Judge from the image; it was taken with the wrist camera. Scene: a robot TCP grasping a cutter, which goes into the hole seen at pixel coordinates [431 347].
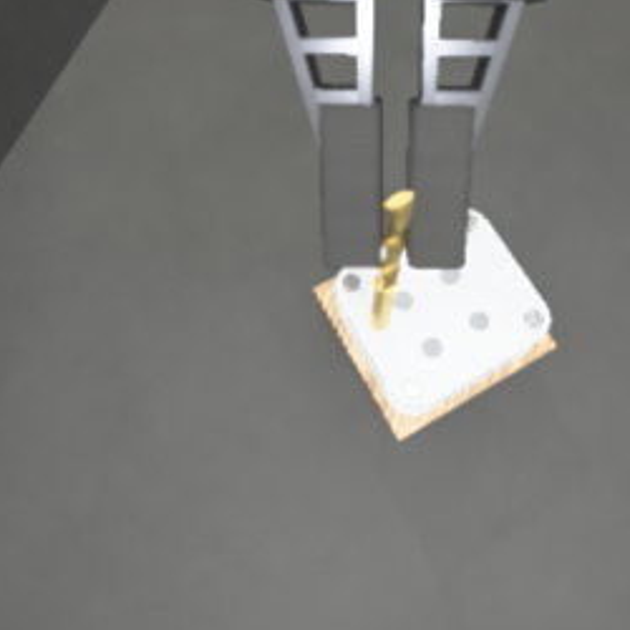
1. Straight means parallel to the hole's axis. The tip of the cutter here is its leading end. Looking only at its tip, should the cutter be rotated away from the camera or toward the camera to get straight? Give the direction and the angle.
Away from the camera, 3°
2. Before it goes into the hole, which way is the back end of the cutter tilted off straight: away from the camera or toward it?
The back end is tilted 3° away from the camera.
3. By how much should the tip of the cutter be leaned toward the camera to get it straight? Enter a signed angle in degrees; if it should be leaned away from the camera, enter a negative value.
-3°
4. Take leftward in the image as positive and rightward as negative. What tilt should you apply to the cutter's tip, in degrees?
-2°
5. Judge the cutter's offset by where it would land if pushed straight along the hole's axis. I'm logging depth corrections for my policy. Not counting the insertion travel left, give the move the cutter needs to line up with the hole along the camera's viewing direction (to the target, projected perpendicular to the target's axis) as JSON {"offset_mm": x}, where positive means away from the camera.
{"offset_mm": -3}
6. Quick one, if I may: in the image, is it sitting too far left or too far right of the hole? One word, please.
left
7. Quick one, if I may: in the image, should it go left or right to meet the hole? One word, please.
right
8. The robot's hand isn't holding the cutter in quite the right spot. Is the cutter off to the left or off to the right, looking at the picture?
It's off to the left.
